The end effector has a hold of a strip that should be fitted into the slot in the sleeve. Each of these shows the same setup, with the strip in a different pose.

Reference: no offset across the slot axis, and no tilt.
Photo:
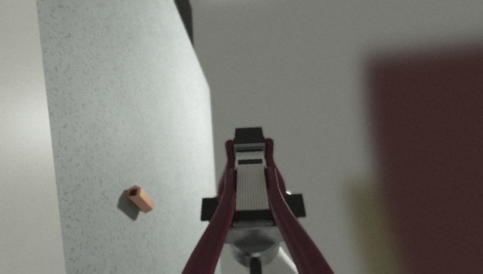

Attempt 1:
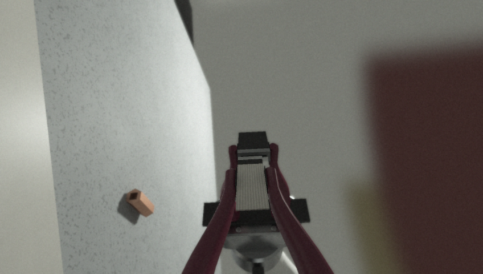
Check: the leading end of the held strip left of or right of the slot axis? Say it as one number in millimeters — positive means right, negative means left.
-2.6

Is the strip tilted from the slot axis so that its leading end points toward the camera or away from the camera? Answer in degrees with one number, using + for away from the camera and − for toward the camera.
0

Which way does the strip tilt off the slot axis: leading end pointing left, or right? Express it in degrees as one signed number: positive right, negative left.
0

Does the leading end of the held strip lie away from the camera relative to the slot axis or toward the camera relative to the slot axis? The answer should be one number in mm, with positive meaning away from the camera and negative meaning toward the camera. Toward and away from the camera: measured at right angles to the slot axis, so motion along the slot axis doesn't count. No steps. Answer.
-1.2

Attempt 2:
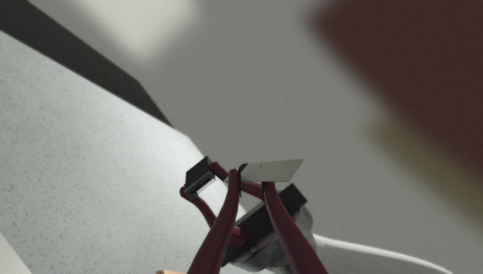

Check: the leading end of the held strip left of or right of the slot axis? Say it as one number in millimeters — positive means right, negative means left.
21.8

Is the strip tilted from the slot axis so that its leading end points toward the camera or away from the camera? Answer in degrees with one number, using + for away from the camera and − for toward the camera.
17

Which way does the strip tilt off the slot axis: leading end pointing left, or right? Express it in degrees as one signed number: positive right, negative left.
-30

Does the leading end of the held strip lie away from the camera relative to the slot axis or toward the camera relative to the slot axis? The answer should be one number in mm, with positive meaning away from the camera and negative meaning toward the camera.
-8.6

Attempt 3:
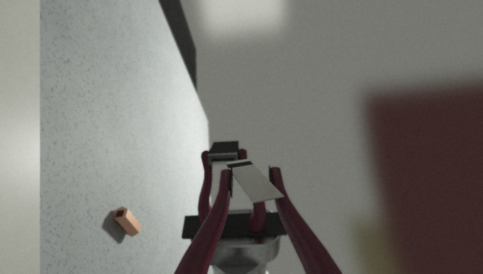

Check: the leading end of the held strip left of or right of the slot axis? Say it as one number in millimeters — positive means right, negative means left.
9.6

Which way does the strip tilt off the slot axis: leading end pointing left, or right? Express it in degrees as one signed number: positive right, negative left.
-17

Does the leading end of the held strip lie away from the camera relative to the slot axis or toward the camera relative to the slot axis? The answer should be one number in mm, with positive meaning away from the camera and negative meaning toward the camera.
-6.8

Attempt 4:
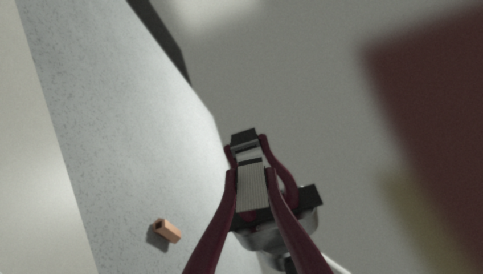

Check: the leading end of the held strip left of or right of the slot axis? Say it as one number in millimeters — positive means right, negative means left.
2.1

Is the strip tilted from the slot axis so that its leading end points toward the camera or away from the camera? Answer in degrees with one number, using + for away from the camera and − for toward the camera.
-5

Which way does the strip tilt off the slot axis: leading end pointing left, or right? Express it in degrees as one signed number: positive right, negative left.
3

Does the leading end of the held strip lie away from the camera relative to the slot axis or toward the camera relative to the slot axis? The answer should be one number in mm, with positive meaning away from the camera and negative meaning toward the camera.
-2.2

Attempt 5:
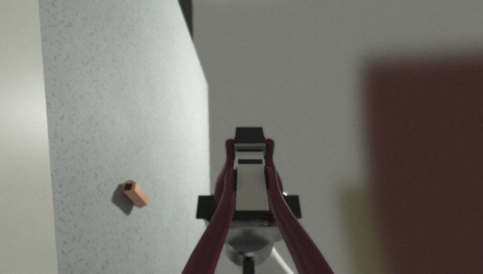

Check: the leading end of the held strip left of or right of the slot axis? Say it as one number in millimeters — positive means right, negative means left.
-0.3

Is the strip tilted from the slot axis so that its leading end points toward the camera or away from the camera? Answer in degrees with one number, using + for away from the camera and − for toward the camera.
0

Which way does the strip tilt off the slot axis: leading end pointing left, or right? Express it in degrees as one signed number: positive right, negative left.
0

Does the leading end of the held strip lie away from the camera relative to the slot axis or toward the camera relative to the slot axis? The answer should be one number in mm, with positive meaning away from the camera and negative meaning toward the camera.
0.2
